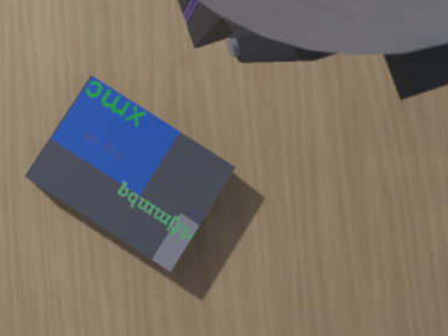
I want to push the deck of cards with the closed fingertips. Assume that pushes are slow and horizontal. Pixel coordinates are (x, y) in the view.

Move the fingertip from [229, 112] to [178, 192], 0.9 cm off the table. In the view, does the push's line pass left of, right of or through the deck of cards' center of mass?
Right of it

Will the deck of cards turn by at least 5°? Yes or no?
Yes
